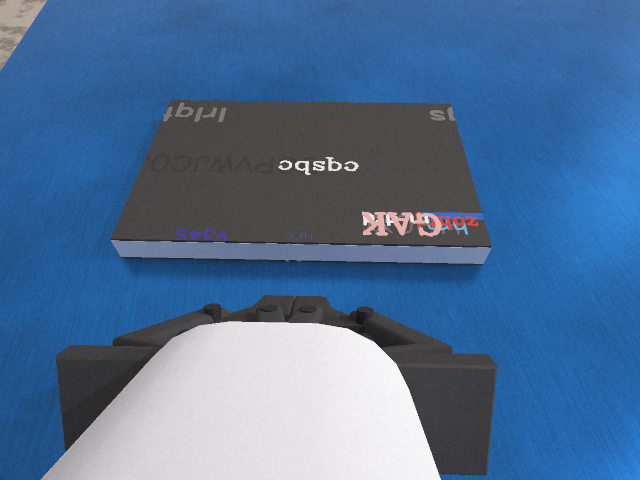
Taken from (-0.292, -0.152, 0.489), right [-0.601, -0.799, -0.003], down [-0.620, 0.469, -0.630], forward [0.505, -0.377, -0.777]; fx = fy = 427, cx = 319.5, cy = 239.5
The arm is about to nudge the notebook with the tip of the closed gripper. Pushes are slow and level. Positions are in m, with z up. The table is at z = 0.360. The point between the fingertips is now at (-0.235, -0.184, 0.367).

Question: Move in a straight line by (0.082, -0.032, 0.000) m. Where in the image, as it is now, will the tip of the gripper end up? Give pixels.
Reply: (248, 150)

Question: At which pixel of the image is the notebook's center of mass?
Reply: (305, 171)

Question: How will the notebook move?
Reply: It slides, and turns clockwise by about 25° (seen from above).
